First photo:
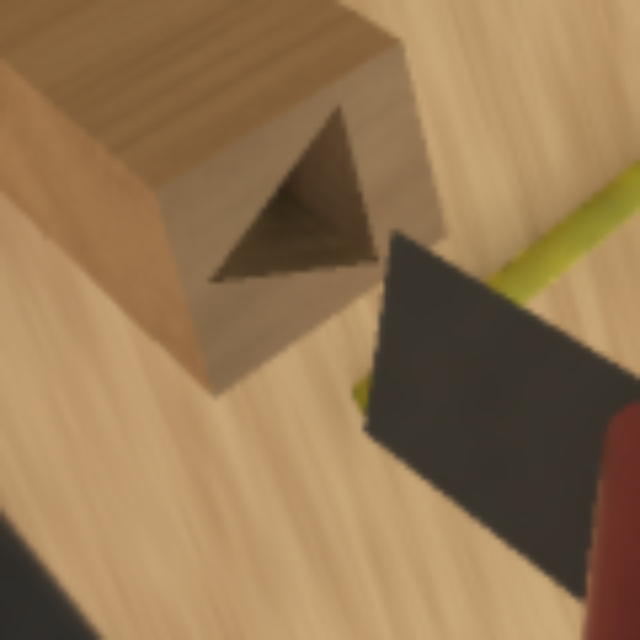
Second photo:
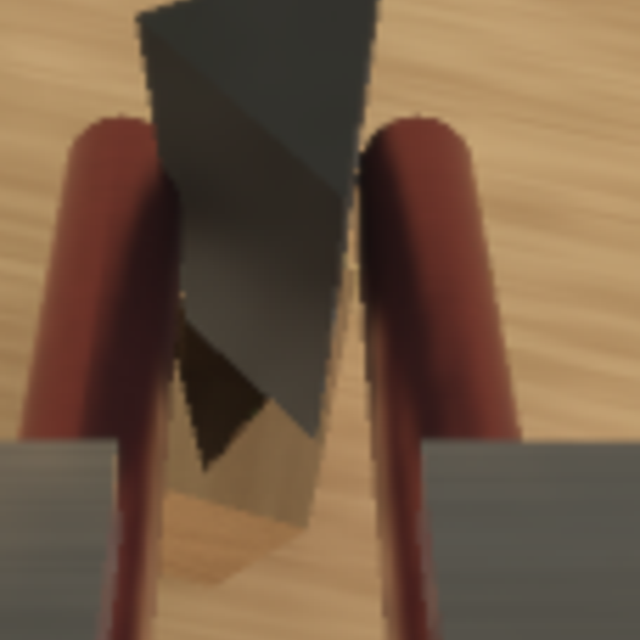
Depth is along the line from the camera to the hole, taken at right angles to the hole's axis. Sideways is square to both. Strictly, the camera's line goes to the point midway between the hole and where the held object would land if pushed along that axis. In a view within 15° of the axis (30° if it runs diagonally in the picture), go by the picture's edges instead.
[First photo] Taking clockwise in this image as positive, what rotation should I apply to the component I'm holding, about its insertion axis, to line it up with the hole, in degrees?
+32°
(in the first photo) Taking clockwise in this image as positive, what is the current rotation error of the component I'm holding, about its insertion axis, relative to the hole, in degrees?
-32°
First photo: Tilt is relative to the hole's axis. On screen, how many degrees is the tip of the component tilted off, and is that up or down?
3°, down
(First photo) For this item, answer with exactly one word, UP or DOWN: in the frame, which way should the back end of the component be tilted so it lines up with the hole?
DOWN
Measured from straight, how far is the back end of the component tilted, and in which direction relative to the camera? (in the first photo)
9°, toward the camera
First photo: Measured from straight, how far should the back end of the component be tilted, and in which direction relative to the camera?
9°, away from the camera
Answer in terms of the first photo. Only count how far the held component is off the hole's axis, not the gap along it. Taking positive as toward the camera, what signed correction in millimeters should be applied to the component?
+1.7 mm
